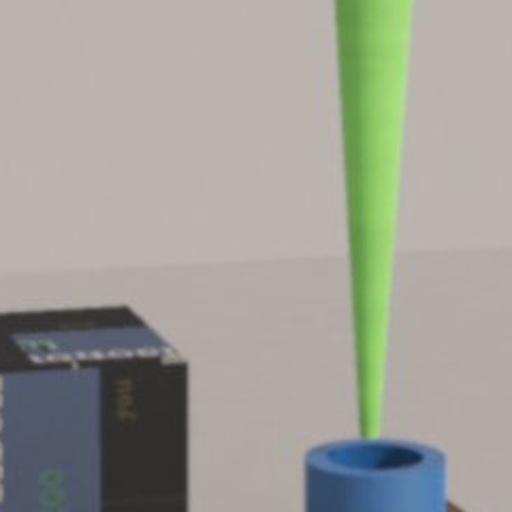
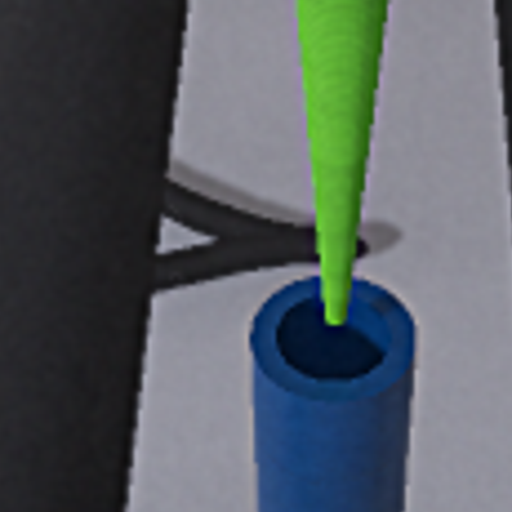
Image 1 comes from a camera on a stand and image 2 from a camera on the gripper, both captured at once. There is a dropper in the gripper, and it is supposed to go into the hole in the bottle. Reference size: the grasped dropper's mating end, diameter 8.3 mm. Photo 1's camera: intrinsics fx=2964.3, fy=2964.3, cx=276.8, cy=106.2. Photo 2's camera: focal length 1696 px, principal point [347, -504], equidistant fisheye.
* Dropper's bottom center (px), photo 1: [368, 436]
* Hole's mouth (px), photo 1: [375, 456]
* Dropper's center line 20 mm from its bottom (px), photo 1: [370, 221]
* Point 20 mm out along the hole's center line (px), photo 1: [377, 242]
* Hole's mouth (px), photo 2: [333, 336]
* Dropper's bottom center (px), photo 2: [336, 316]
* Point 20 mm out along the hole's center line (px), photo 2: [336, 167]
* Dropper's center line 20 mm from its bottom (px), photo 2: [339, 143]
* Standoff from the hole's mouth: 2.0 mm
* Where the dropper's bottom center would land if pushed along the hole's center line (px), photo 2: [335, 331]
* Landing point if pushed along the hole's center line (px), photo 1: [368, 457]
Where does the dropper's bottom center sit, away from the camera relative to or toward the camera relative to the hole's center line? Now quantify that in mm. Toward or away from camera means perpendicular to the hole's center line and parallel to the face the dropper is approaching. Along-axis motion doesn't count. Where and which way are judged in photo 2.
0.6 mm away
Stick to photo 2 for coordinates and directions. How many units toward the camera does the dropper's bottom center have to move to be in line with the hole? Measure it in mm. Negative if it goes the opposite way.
0.6
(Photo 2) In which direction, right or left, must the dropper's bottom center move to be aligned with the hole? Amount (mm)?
0.2 mm left
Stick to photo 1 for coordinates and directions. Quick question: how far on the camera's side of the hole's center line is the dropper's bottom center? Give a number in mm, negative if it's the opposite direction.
0.1
